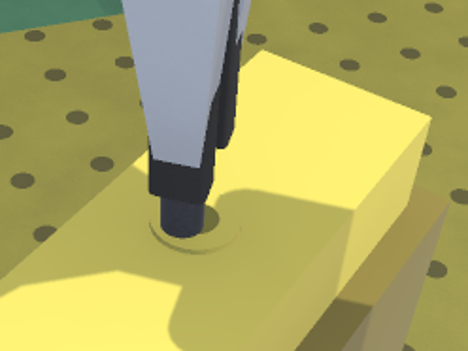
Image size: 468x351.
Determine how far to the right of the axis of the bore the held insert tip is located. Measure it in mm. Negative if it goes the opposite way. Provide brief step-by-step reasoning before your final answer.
Tip at (181, 223), bore at (195, 217)
Gap along the axis ≈ 1.1 mm
Pushed straight in, it lands at (181, 228)
Its miss has a component of 13.7 px to the left
Scale that way ≈ 6.03 px/mm
Offset = 13.7 / 6.03 = 2.3 mm
Answer: -2.3
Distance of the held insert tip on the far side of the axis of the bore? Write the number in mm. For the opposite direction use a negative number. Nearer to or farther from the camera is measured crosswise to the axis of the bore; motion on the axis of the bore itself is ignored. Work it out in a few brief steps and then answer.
Tip at (181, 223), bore at (195, 217)
Gap along the axis ≈ 1.1 mm
Pushed straight in, it lands at (181, 228)
Its miss has a component of 11.0 px nearer to the camera
Scale that way ≈ 4.06 px/mm
Offset = 11.0 / 4.06 = 2.7 mm
Answer: -2.7
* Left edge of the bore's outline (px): (172, 216)
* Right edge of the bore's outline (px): (219, 219)
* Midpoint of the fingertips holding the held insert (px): (193, 160)
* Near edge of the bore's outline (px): (195, 234)
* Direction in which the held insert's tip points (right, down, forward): [-0.07, 0.62, 0.78]
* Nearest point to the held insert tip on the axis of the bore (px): (196, 213)
